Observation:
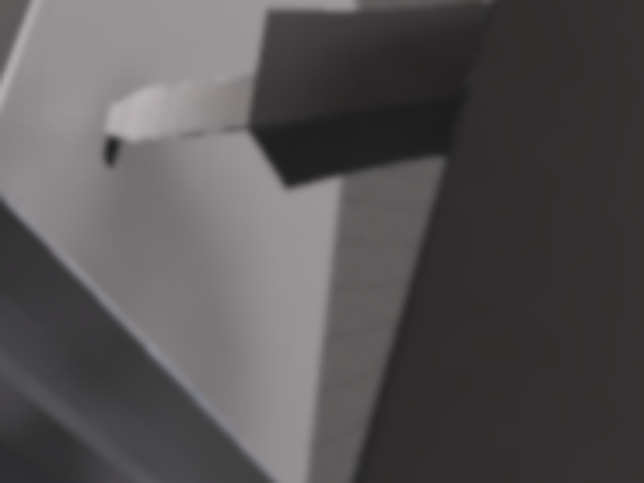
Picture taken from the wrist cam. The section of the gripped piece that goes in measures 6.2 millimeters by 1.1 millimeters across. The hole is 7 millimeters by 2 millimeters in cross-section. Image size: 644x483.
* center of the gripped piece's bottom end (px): (109, 118)
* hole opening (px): (116, 132)
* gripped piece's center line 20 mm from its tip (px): (314, 95)
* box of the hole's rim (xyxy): [104, 102, 126, 164]
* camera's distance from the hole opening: 12.0 cm
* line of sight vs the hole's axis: 63.8 degrees
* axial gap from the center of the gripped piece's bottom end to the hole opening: 0.4 mm
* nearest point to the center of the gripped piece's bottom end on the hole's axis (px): (120, 132)
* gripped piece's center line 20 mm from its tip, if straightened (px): (314, 95)
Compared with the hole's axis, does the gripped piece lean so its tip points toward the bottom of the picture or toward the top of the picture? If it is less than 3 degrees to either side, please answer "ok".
ok
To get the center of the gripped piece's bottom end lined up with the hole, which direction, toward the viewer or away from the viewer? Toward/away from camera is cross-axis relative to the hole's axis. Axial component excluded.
away
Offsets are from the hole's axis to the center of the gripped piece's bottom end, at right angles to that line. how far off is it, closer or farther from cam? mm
closer, 1.9 mm
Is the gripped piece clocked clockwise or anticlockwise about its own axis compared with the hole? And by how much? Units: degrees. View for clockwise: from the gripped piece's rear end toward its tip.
2.0 degrees anticlockwise
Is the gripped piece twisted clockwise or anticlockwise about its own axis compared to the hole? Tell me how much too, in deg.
2.0 degrees anticlockwise
